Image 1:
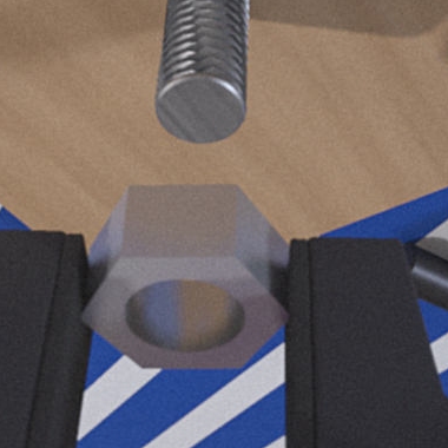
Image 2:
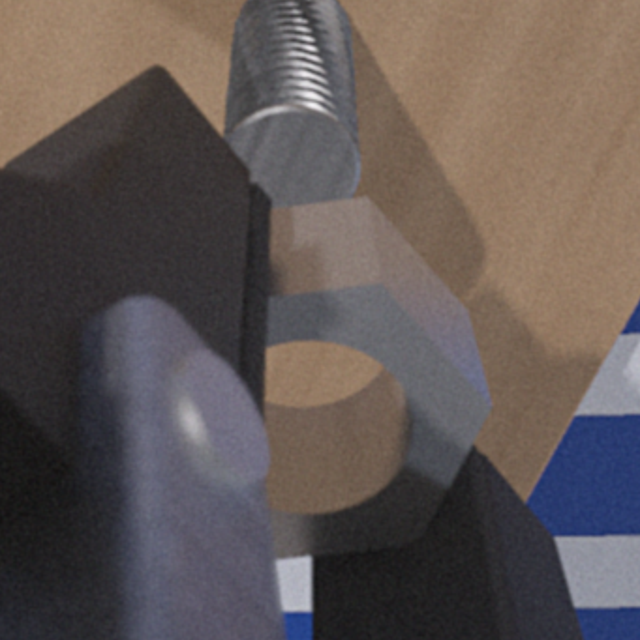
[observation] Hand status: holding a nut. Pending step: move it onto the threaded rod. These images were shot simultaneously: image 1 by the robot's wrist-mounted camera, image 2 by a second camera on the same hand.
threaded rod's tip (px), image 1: (200, 112)
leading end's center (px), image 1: (189, 244)
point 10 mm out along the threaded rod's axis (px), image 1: (195, 181)
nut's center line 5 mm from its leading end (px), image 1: (186, 286)
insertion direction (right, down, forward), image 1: [0.04, -0.80, 0.60]
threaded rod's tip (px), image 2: (290, 170)
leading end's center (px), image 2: (302, 328)
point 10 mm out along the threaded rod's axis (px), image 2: (289, 250)
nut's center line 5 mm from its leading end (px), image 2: (305, 385)
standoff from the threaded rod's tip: 19 mm
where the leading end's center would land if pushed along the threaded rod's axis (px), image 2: (301, 162)
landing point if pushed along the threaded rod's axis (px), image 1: (199, 105)
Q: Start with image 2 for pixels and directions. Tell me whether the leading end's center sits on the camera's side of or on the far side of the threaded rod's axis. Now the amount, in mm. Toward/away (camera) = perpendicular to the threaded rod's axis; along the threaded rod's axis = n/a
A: camera's side, 1 mm
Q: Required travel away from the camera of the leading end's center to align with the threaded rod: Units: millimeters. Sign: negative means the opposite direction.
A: 1
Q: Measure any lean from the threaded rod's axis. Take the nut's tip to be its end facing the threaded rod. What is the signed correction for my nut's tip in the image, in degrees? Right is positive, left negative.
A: 2°
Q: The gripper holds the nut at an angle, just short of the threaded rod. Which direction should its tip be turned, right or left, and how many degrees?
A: Right, 2 degrees
